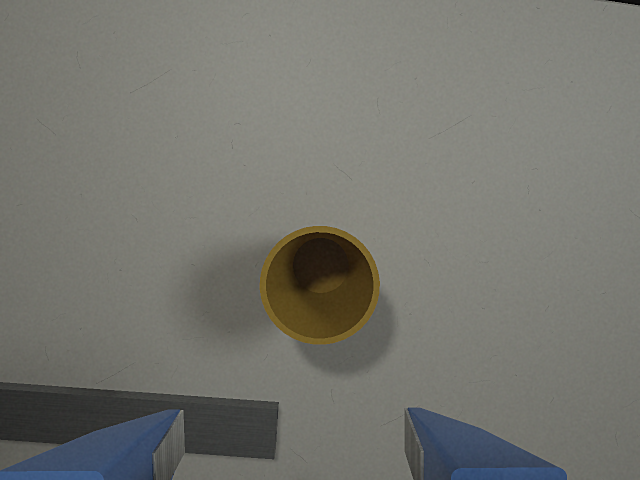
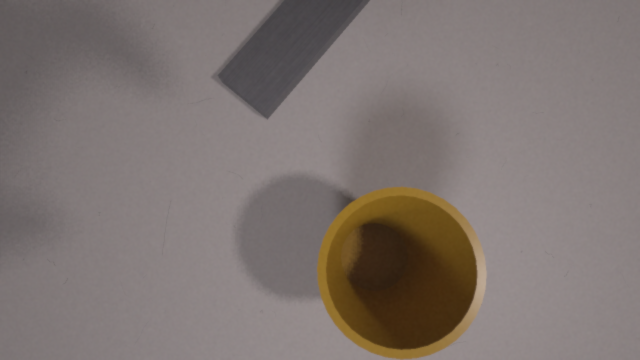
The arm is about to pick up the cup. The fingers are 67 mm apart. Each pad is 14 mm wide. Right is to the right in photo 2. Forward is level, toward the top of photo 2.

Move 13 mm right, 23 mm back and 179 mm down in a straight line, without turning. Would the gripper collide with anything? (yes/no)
yes
